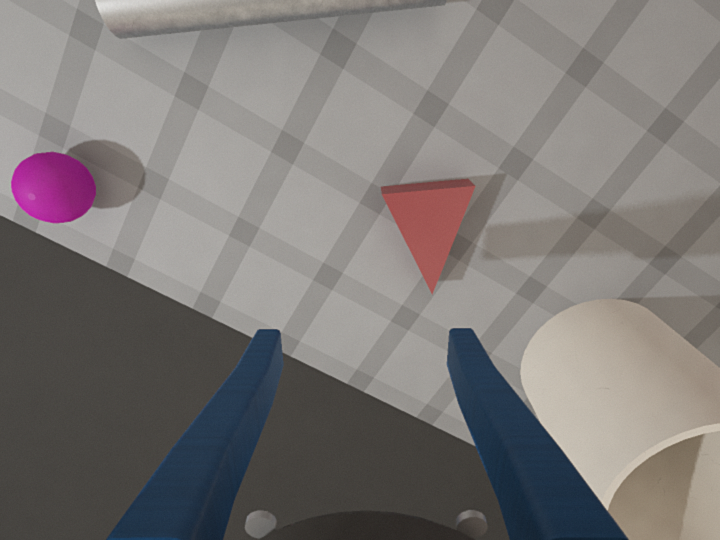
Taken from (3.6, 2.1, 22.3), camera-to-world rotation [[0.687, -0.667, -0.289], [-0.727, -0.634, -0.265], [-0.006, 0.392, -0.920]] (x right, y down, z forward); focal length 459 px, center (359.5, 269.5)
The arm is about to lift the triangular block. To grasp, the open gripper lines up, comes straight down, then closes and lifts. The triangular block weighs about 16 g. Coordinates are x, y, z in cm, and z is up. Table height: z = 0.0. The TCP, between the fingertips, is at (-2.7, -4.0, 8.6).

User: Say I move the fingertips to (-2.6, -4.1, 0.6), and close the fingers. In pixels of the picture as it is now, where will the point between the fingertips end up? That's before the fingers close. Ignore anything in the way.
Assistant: (366, 261)

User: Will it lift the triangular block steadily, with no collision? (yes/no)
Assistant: no
